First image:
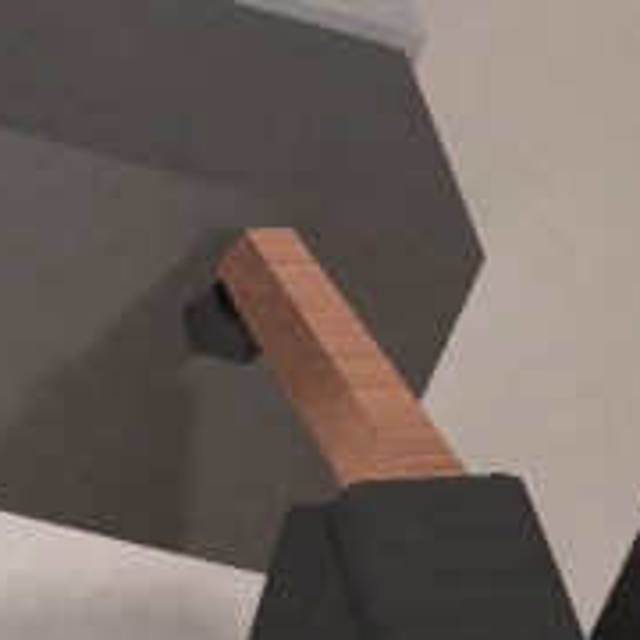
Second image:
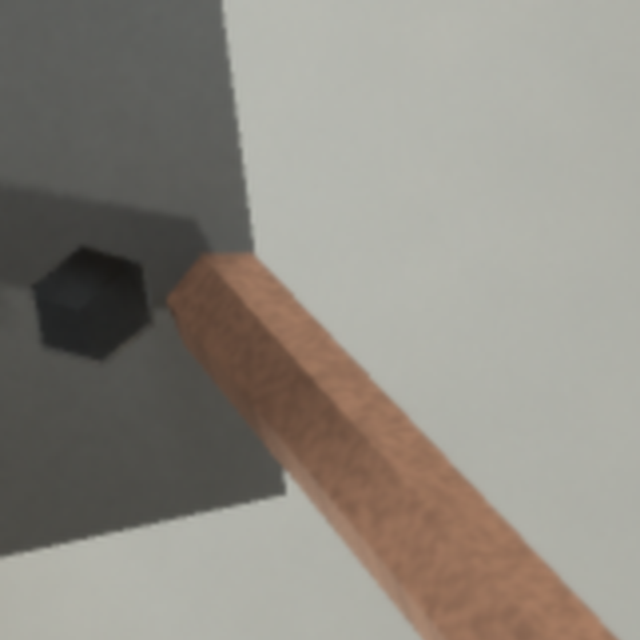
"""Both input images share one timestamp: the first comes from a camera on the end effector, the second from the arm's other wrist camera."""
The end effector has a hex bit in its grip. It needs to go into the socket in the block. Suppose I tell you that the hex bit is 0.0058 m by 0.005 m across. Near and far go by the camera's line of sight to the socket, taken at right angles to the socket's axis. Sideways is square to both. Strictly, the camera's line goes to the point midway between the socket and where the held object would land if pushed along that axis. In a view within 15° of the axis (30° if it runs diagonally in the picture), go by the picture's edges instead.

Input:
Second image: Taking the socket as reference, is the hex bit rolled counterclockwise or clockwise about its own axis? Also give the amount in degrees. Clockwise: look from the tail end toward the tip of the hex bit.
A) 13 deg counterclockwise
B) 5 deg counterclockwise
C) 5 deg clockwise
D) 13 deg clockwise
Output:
A
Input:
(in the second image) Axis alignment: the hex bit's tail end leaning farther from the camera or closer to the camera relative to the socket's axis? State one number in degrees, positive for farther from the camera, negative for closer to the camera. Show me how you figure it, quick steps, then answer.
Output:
Tip at [215, 295]
20 mm back along its center line: [412, 521]
If it were straight, that would be at [334, 489]
The difference has a component of 70.5 px farther from the camera
At about 20.4 px/mm, that's 70.5 / 20.4 = 3.5 mm
Its tail end leans asin(3.5 / 20) = 10° that way, so its tip points closer to the camera
Answer: 10
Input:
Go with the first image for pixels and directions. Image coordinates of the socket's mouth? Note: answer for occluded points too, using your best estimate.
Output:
[235, 323]
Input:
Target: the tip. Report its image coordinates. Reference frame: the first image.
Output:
[262, 265]
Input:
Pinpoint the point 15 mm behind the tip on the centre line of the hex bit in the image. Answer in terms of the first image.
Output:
[335, 376]
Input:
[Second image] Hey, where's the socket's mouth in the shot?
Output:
[92, 306]
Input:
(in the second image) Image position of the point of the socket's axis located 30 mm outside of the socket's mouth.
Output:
[241, 626]
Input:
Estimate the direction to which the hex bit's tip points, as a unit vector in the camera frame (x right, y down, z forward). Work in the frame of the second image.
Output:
[-0.28, -0.46, 0.85]
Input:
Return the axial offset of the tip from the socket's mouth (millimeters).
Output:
2.9
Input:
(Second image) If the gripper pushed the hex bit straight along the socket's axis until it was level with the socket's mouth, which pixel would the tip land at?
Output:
[201, 273]
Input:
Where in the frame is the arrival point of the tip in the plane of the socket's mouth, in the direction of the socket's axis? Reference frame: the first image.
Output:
[258, 242]
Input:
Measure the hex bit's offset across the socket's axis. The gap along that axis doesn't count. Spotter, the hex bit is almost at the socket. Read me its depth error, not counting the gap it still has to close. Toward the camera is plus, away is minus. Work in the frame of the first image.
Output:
+5.5 mm
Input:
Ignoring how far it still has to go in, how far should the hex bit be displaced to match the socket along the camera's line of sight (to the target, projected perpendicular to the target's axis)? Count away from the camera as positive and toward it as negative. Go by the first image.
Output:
+5.5 mm
